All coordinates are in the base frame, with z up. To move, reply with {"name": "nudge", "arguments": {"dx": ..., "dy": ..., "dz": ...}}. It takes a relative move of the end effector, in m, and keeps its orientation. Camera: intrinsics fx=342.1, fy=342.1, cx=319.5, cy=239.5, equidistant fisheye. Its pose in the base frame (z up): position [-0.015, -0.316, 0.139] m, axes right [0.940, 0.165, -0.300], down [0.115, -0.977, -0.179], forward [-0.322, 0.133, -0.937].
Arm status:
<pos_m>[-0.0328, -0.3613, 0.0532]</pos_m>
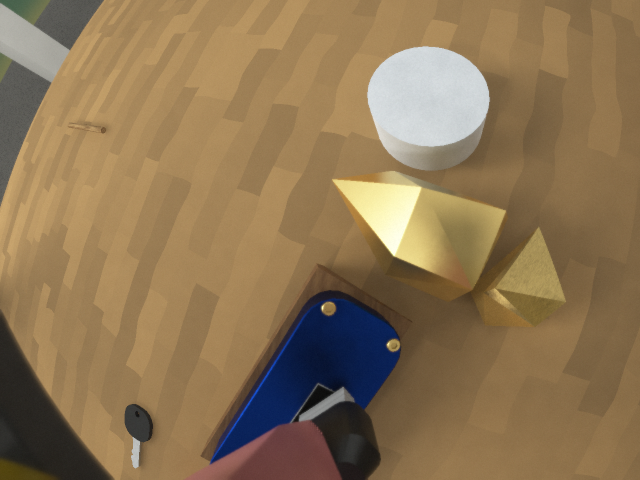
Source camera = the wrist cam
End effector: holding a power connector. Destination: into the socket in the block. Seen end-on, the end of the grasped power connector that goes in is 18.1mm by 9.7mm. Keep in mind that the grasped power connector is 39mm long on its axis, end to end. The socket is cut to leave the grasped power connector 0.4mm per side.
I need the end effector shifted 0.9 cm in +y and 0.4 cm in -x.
{"name": "nudge", "arguments": {"dx": -0.0040, "dy": 0.0090, "dz": 0.0000}}
